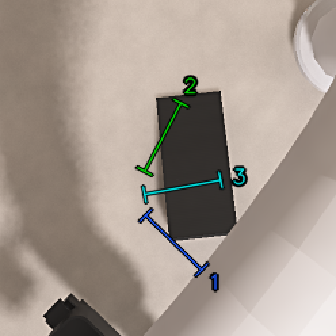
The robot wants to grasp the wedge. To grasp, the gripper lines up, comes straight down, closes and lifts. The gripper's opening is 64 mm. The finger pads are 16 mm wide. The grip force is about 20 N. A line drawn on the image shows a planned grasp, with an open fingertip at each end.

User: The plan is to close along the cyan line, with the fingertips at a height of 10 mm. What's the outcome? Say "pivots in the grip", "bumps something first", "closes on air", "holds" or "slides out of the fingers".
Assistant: bumps something first
